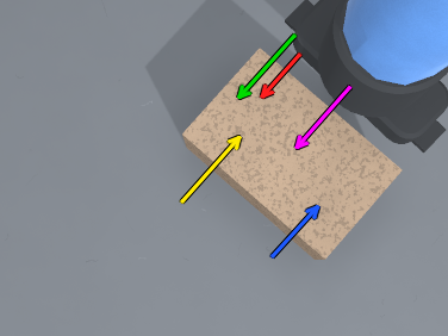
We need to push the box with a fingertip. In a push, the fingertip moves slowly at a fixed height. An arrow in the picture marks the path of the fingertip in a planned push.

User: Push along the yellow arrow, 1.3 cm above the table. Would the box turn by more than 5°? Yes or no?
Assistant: Yes
